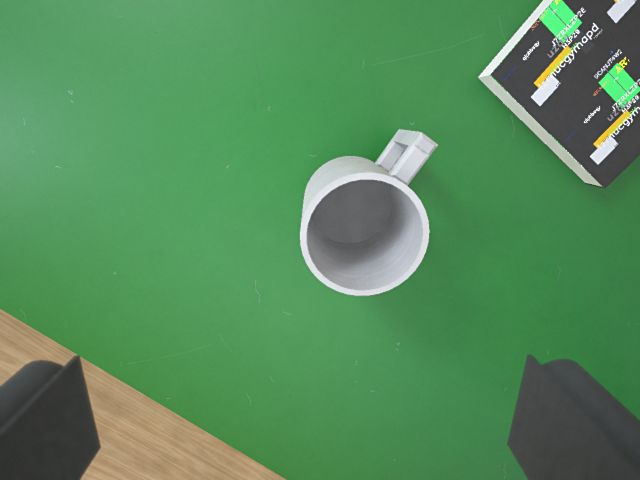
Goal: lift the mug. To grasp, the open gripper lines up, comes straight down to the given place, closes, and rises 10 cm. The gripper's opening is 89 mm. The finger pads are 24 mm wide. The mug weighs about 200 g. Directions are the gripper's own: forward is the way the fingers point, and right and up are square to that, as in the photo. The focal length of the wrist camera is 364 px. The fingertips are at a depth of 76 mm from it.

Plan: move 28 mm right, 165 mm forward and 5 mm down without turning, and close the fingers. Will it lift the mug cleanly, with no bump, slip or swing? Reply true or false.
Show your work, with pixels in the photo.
Open fingertips: (284, 218) and (421, 219)
Their height above the table: 54 mm
Way in: clear.
The fingers overlap it by 35 mm from their tips.
Width at the pads: 71 mm
Once gripped, the pads press on it head-on.
Weight: about 200 g
Center of mass: (360, 207), 5 mm horizontally from the middle of where it's gripped
The pads can hold that.
Answer: true

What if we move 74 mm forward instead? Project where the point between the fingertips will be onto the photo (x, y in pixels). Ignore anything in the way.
(309, 265)

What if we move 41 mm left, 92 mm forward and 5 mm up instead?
(218, 238)

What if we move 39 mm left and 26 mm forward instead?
(164, 332)

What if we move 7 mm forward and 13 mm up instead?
(306, 330)

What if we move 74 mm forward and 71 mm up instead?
(309, 72)

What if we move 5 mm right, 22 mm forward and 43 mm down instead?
(322, 463)

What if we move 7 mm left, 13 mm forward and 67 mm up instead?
(267, 59)
